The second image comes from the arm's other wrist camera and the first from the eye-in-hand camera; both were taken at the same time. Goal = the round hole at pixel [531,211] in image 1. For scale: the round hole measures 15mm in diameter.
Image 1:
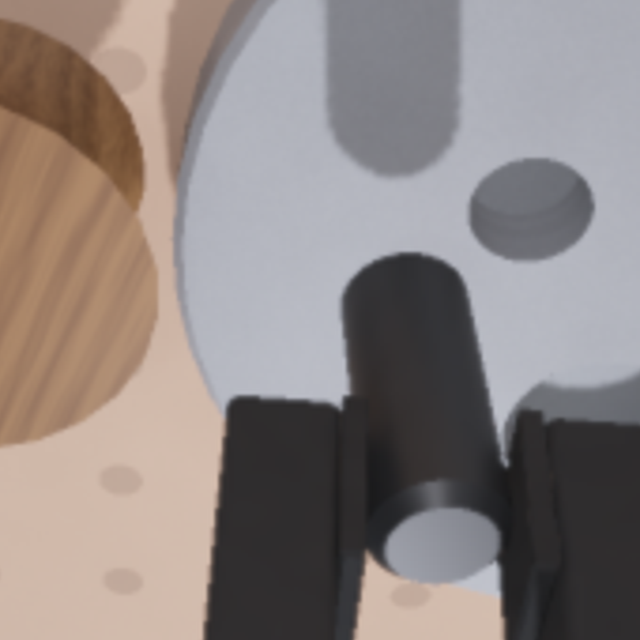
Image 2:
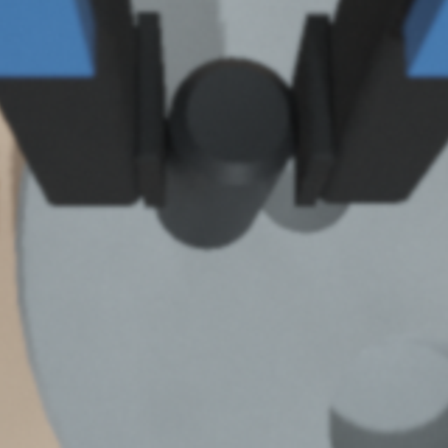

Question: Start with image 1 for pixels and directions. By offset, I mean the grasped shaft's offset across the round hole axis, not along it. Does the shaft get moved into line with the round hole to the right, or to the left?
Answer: right
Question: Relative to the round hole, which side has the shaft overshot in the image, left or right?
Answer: Left
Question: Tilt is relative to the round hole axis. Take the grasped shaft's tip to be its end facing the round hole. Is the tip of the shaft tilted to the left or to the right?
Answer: The tip is tilted to the left.
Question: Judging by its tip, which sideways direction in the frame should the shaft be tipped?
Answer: Right
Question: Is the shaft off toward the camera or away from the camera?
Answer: away from the camera
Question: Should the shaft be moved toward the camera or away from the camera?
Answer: toward the camera
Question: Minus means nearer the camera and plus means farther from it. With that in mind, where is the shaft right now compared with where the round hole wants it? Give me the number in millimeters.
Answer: +1.3 mm
